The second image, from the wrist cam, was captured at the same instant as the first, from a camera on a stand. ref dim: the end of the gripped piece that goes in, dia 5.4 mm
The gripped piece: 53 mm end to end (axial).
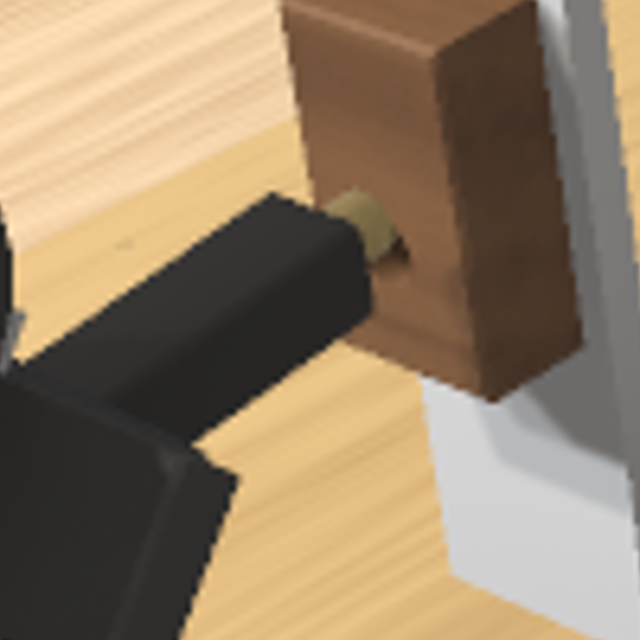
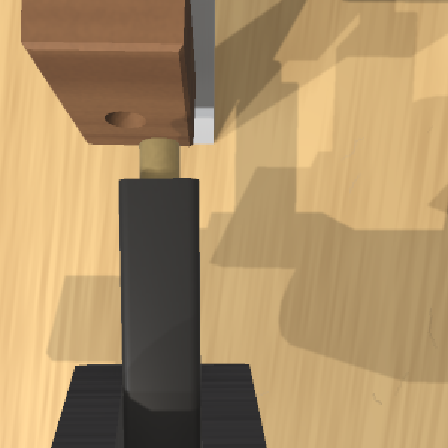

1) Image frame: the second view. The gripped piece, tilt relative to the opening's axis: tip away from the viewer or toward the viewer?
Toward
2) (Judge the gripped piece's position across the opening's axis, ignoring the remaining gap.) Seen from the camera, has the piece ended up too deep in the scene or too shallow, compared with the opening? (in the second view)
Too shallow
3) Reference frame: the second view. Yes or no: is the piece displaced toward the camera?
Yes
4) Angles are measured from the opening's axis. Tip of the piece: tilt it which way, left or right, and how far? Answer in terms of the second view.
2.9° to the right
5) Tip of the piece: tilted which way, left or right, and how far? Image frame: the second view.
2.9° to the left
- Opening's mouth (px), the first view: [384, 250]
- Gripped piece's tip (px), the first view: [369, 220]
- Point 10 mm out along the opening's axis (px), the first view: [290, 307]
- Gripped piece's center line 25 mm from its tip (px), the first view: [136, 384]
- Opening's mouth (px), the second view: [125, 120]
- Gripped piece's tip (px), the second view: [159, 144]
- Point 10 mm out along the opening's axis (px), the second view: [123, 190]
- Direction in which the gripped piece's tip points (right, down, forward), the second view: [-0.01, -1.00, -0.09]
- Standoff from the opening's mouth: 6 mm
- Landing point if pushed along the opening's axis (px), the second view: [161, 99]
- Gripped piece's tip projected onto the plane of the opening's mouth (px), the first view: [423, 187]
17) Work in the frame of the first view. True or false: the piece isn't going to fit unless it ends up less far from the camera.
False
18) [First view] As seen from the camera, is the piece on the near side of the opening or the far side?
near
